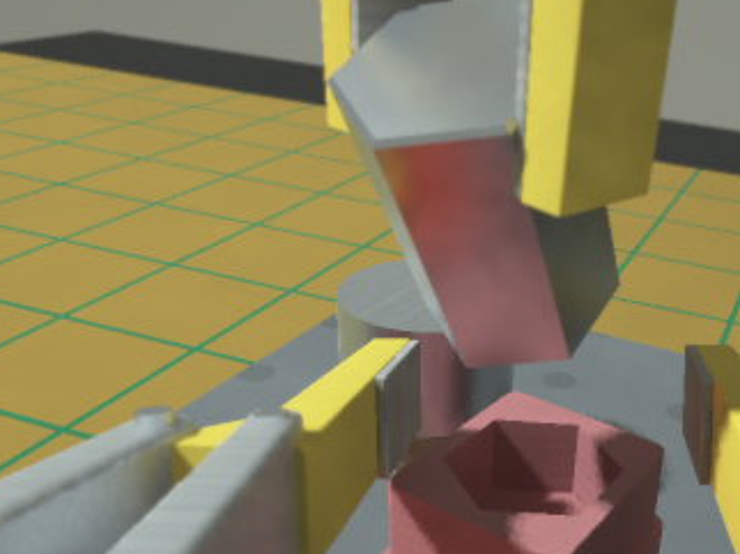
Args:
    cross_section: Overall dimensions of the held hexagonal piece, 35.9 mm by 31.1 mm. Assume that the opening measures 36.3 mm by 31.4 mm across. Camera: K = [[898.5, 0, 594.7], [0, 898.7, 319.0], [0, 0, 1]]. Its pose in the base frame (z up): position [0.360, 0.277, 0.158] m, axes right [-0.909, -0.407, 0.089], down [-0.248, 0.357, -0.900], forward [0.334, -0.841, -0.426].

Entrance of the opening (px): [533, 464]
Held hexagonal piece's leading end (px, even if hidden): [522, 296]
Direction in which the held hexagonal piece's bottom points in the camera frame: [0.13, 0.61, 0.78]
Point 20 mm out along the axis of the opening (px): [539, 376]
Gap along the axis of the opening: 36.4 mm
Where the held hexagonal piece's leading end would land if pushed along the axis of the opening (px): [512, 463]
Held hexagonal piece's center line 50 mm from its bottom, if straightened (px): [539, 7]
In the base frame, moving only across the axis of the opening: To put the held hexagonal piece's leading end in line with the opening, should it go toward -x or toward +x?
-x
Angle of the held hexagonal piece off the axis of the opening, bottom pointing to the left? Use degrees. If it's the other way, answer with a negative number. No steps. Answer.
-12.9
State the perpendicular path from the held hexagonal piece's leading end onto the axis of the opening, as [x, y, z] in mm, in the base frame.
[-3.6, -2.1, 0.0]
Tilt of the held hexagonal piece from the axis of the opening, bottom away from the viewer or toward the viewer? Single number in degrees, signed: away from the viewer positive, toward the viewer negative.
26.9
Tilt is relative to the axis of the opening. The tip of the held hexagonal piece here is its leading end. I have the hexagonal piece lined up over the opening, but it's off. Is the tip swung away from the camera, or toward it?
Away from the camera.
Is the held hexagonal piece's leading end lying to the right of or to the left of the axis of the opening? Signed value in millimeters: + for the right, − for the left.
-4.2
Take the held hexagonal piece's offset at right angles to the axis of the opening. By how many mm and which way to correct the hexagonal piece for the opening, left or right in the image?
4.2 mm right
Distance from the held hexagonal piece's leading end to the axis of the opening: 4.2 mm
